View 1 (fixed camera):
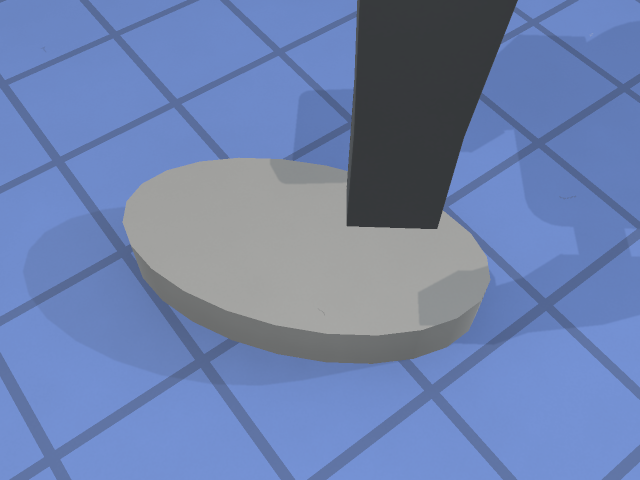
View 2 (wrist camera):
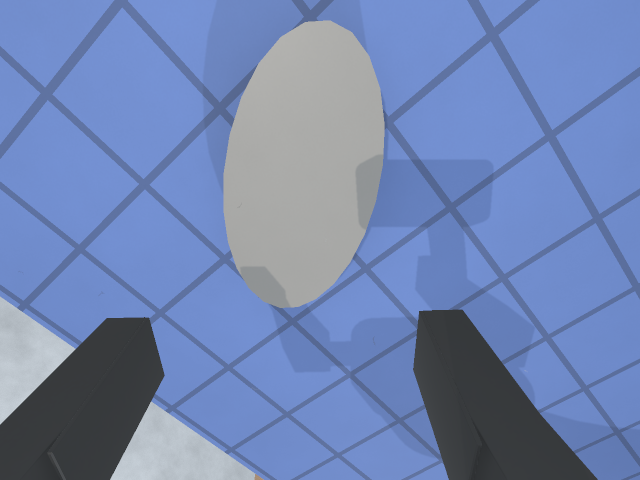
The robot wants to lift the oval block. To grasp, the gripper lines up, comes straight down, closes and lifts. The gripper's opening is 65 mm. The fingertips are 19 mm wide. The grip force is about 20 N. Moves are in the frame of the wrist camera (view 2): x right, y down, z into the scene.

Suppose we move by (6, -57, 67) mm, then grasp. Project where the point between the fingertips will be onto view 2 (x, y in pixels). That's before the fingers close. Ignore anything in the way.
(314, 169)

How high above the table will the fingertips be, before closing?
6 mm

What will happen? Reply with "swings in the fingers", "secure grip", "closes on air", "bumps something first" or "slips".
bumps something first
